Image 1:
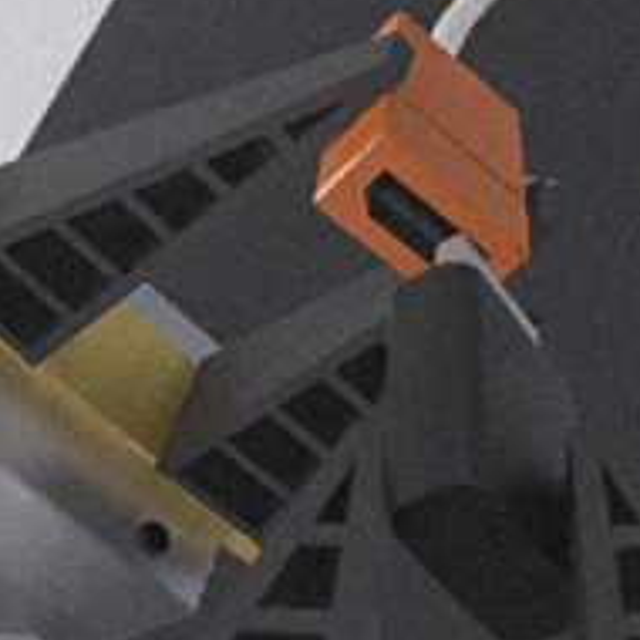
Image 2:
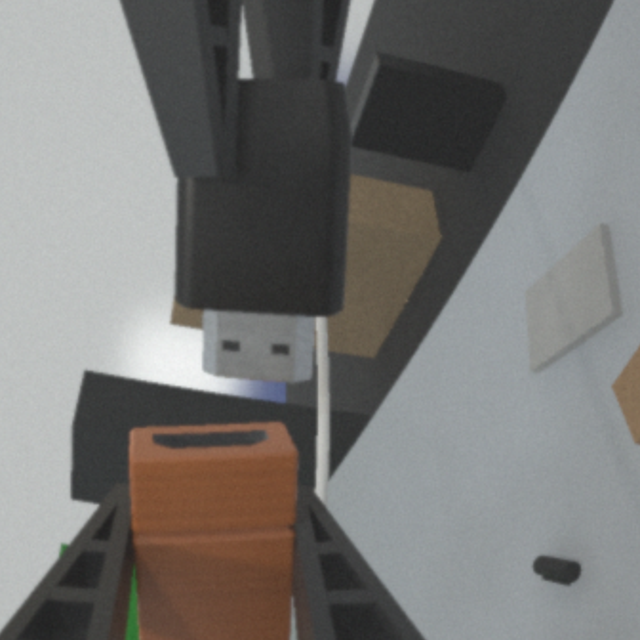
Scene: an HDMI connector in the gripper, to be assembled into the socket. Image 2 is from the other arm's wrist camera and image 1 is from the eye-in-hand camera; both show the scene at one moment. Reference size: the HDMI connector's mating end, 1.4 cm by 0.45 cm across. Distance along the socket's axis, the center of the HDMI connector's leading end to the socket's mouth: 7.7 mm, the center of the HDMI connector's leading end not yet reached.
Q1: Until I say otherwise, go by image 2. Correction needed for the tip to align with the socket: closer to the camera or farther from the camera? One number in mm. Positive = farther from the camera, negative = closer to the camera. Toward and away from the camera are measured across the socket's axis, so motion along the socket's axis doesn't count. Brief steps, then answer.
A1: Image 2: tip at (256, 375), socket at (211, 439)
Image 1: tip at (480, 292), socket at (422, 229)
Let g be the gap along the axis, d the offset away from image 2's camera, and s the offset to the right in image 2
s ≈ 5.8 mm
In image 2 it looks 8.1 mm out along the axis: 0.93 g + 0.37 d - 0.01 s = 8.1
In image 1 it looks 5.8 mm out along the axis: 0.5 g - 0.6 d + 0.62 s = 5.8
Solving: g = 7.7 mm, d = 2.7 mm
Answer: -2.7

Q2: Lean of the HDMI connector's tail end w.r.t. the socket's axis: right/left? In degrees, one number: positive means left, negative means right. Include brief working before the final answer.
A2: Tip at (256, 375)
30 mm back along its center line: (265, 136)
If it were straight, that would be at (255, 136)
The difference has a component of 10.0 px right
At about 8.2 px/mm, that's 10.0 / 8.2 = 1.2 mm
Its tail end leans asin(1.2 / 30) = 2° that way, so its tip points left
Answer: -2

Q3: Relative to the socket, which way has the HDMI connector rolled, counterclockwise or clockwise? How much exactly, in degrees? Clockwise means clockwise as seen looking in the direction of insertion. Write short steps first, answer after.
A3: Across its tip, its midline runs from (202, 371) to (311, 379)
Matched to the socket, that would run from (201, 375) to (310, 374)
So it's rolled about 15° clockwise
Answer: 15 deg clockwise
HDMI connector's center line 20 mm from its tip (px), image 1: (486, 427)
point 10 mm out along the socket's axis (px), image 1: (419, 282)
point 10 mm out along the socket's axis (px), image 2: (210, 364)
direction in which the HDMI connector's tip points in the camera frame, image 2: [-0.03, 0.99, 0.14]
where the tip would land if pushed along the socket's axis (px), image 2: (256, 431)
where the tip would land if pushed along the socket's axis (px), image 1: (479, 251)
